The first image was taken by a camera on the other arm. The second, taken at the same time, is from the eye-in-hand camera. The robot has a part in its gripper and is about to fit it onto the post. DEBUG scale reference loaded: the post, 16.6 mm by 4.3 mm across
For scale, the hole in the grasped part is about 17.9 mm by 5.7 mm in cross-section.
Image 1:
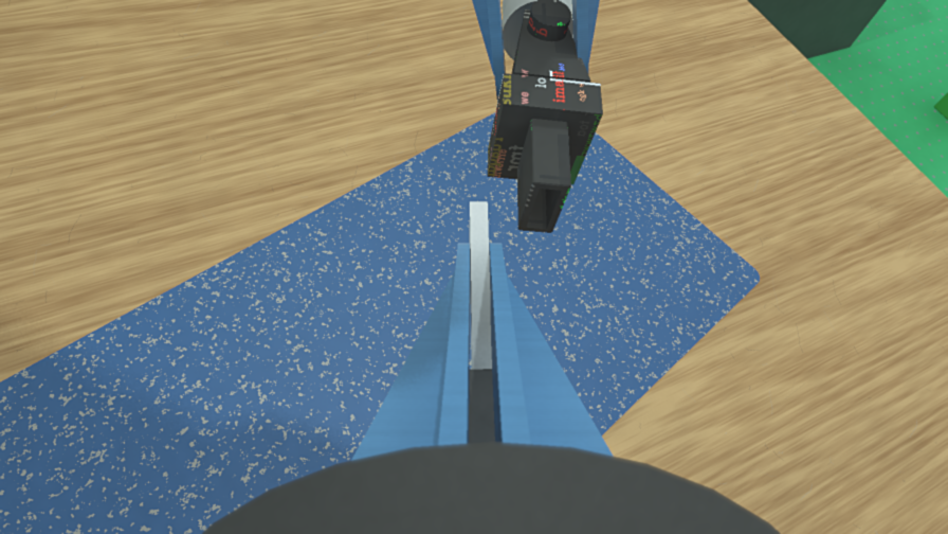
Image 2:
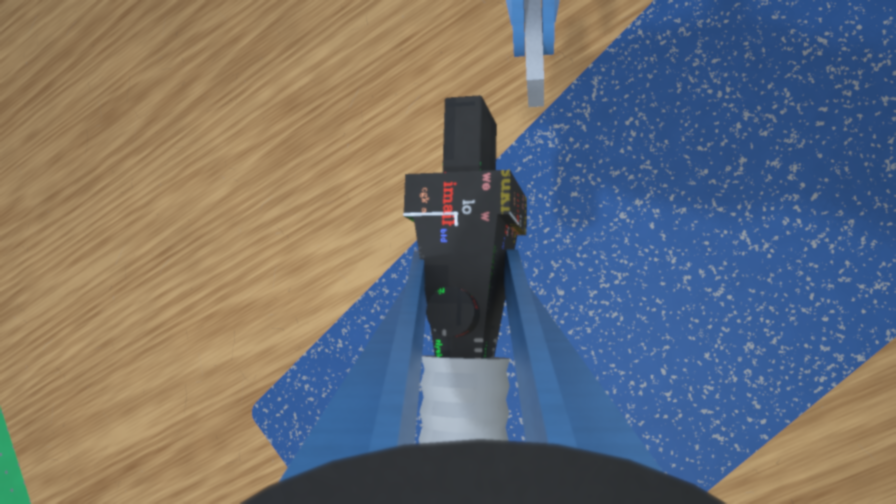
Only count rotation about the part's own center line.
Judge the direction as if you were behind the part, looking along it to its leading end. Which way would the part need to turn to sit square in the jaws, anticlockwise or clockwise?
Clockwise
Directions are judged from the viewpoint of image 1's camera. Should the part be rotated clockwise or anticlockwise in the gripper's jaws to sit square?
Anticlockwise
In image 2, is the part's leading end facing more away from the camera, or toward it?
Away
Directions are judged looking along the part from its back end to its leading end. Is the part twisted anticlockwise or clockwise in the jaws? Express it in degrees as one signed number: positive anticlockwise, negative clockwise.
13.4
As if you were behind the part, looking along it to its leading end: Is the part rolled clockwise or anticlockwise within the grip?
Anticlockwise
